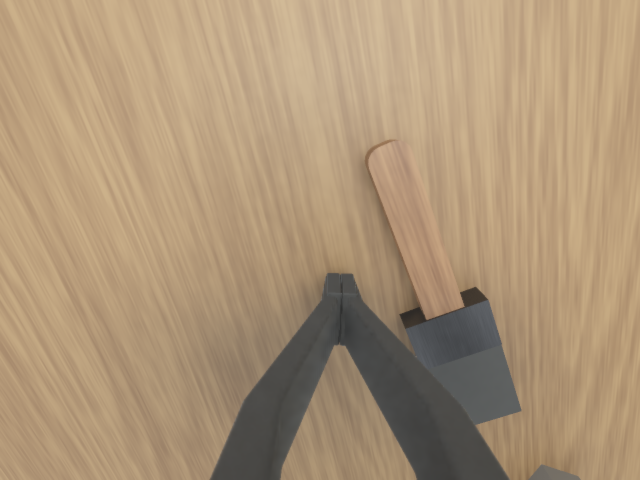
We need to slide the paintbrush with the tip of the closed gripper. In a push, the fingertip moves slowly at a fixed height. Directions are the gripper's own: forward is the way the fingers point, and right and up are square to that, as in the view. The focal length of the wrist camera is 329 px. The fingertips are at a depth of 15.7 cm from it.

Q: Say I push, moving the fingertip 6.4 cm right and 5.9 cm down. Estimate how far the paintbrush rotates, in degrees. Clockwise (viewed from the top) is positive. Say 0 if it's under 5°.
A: -11

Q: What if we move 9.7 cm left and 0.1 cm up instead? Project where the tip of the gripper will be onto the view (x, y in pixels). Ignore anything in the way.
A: (134, 288)
